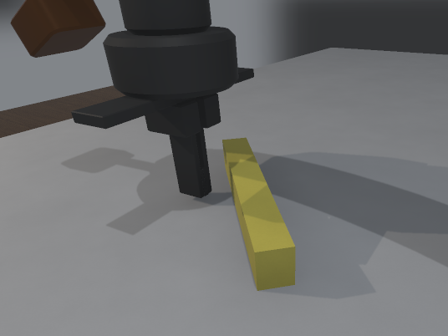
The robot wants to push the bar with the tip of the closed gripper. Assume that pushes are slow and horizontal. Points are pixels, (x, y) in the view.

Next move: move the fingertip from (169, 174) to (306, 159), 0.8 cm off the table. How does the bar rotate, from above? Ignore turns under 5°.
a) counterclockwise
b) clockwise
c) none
b
